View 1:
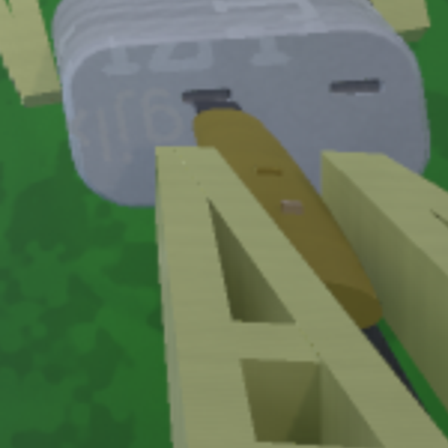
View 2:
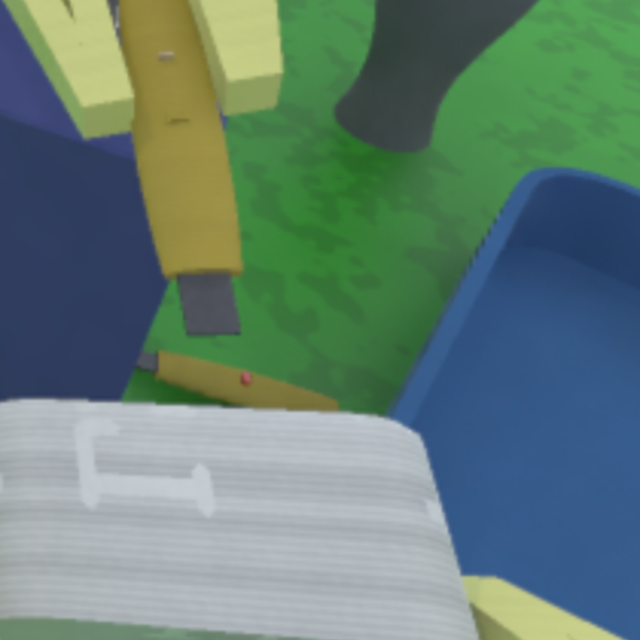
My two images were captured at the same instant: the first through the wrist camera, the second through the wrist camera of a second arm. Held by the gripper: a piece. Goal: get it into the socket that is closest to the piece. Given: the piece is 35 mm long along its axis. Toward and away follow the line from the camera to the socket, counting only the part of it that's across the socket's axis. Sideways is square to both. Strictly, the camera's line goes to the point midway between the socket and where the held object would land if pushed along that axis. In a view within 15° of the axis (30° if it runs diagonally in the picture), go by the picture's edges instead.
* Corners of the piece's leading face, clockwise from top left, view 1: [191, 98], [238, 102], [238, 109], [191, 106]
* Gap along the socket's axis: 7 mm
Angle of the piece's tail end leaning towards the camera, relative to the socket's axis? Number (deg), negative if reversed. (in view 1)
+5
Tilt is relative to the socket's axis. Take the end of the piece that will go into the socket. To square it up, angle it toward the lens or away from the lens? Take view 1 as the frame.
Toward the lens
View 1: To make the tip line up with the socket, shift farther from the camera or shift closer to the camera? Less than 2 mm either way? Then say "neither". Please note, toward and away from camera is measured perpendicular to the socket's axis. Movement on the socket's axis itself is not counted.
Farther
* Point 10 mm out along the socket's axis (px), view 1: [228, 147]
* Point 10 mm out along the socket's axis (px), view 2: [198, 318]
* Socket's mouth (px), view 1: [206, 96]
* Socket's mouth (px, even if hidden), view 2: [219, 434]
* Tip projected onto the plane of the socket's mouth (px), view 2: [230, 422]
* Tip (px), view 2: [214, 334]
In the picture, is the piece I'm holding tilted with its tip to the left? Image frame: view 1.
Yes
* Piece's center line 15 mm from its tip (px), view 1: [255, 173]
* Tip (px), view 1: [215, 104]
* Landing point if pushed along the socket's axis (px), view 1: [200, 69]
